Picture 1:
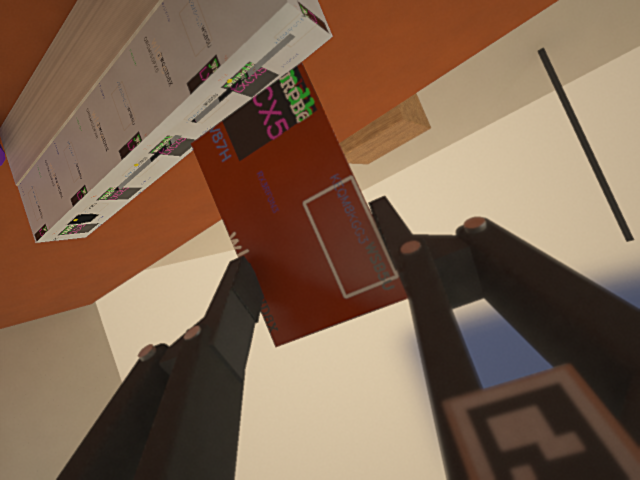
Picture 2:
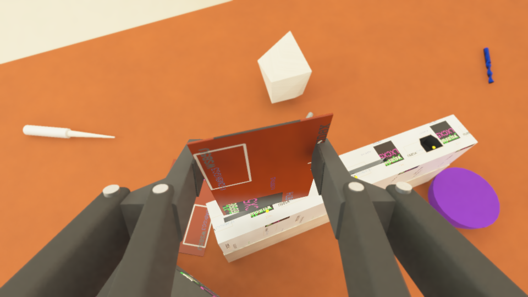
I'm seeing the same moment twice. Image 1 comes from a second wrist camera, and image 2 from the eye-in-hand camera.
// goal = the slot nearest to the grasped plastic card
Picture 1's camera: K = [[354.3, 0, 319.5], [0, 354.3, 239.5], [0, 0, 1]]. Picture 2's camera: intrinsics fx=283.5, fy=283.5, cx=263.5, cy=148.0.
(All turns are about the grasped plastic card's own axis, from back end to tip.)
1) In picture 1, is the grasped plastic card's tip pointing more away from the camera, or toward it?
Away
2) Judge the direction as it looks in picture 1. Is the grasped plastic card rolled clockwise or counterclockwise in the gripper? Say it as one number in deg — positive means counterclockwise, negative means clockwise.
12
